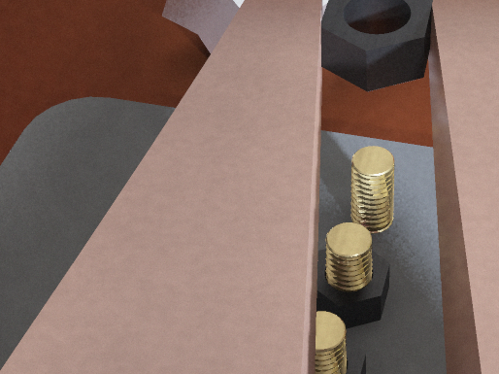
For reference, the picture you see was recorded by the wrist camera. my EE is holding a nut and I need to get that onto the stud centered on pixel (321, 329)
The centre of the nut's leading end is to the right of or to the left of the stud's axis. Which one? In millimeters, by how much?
Right, 6 mm
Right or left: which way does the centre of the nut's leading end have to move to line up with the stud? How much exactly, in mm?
Left, 6 mm
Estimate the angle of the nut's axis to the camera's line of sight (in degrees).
50°
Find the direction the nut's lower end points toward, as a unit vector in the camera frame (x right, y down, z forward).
[0.00, 0.78, 0.62]
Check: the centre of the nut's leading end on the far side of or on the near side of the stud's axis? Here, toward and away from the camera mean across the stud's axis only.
Near side
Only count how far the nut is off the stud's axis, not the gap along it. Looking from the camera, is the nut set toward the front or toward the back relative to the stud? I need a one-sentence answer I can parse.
It is set toward the front.
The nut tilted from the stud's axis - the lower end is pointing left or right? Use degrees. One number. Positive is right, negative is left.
1
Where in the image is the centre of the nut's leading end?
[377, 55]
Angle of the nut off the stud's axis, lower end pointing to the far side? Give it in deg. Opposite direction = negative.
1
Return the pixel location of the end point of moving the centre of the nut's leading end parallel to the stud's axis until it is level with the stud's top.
[372, 333]
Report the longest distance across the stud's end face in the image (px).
50 px
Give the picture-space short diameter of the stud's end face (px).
40 px
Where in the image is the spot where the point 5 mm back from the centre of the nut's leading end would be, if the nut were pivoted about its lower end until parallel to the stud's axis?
[378, 13]
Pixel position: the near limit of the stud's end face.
[320, 350]
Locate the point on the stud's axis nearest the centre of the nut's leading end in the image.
[314, 51]
